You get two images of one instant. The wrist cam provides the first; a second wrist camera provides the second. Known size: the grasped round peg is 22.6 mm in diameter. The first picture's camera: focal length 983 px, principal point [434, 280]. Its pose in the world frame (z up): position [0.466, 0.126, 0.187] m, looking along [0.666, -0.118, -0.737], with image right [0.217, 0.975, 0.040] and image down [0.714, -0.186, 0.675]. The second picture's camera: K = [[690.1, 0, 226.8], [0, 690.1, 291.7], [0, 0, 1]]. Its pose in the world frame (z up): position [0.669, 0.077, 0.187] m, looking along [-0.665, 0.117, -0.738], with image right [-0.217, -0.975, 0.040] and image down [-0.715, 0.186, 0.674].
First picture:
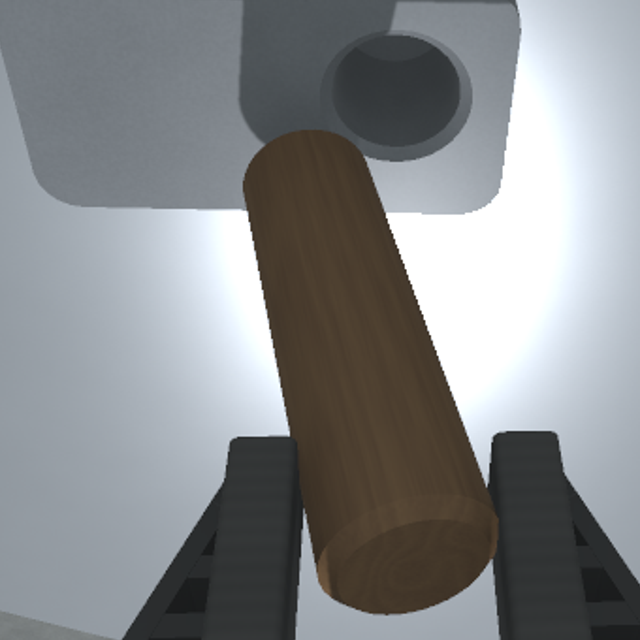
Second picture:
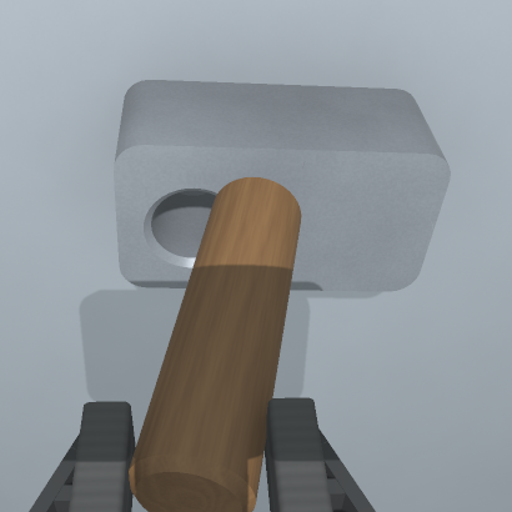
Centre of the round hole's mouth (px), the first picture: [396, 99]
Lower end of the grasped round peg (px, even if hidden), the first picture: [305, 178]
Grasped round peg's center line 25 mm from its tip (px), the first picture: [329, 264]
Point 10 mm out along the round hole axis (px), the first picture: [397, 130]
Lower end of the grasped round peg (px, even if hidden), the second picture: [257, 209]
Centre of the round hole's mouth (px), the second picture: [193, 229]
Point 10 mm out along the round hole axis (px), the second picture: [193, 253]
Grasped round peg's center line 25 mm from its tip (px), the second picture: [242, 275]
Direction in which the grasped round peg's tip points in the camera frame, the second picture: [0.17, -0.68, 0.71]
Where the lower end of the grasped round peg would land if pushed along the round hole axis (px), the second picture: [255, 193]
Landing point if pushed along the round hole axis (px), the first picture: [307, 154]
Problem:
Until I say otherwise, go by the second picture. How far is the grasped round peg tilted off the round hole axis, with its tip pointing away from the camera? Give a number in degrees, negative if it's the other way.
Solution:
-1
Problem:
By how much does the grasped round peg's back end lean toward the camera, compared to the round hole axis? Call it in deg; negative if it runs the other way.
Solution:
-1
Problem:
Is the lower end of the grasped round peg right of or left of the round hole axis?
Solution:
Right
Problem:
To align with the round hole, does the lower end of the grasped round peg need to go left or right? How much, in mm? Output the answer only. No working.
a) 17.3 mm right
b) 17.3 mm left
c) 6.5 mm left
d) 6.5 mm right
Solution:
b
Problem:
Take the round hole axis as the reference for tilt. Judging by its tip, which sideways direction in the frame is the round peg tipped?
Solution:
Right
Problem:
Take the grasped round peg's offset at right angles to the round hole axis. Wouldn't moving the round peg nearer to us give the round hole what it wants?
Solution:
No
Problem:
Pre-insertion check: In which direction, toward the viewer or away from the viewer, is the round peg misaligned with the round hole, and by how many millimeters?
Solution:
Toward the viewer, 10.6 mm
